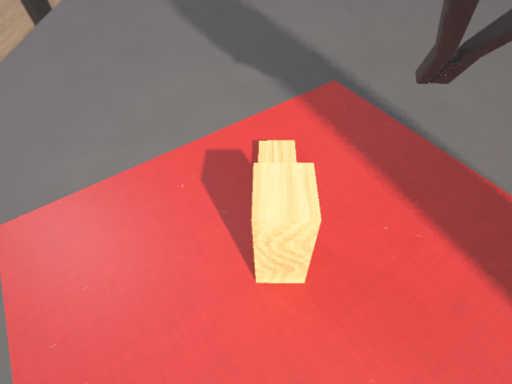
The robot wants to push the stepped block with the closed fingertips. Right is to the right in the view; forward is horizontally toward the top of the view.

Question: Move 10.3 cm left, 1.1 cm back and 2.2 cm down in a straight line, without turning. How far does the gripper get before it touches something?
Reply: All the way
